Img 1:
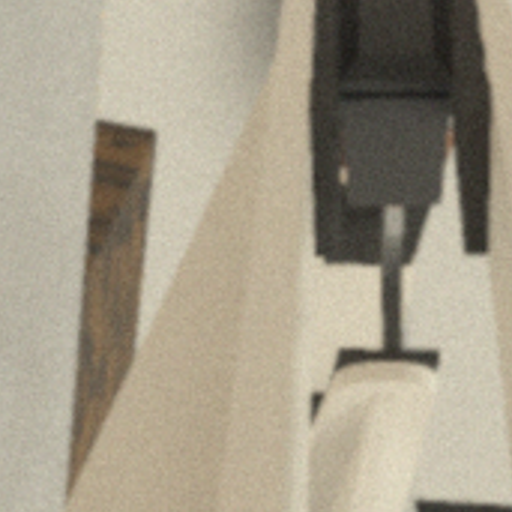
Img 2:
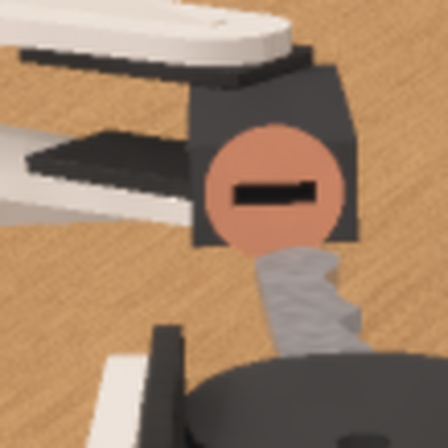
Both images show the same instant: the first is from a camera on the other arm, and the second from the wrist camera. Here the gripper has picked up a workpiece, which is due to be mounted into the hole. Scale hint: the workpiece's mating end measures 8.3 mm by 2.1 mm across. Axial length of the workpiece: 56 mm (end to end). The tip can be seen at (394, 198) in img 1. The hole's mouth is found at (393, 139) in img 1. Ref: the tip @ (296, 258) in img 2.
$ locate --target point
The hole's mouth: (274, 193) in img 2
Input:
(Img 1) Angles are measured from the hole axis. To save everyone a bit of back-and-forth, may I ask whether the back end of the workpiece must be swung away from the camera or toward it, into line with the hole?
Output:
Toward
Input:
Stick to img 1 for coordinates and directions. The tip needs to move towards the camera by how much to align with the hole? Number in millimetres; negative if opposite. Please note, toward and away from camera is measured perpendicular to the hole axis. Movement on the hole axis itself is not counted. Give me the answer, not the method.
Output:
1.3
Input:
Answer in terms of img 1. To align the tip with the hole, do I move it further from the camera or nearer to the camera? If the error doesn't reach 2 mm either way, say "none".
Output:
none
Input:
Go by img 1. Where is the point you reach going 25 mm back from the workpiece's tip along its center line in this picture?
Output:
(392, 247)
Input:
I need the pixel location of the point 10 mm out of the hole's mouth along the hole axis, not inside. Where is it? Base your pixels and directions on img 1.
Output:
(392, 169)
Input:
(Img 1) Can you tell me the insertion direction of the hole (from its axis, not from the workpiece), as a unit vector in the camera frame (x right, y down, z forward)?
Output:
[-0.01, -0.42, -0.91]
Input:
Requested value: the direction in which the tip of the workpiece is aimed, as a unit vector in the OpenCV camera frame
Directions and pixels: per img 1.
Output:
[-0.01, -0.38, -0.93]
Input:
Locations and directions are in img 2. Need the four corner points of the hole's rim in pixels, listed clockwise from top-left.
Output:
(232, 184), (315, 181), (315, 203), (233, 206)
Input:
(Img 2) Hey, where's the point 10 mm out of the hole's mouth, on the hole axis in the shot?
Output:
(277, 220)
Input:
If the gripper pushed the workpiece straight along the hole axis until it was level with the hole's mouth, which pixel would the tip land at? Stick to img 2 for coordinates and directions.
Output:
(286, 190)
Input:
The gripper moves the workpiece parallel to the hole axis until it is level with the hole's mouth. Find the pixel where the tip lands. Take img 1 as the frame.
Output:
(395, 129)
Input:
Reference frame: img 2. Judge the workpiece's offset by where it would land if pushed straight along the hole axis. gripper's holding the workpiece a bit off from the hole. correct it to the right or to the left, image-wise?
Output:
to the left
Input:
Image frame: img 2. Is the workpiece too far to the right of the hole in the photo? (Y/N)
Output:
Y
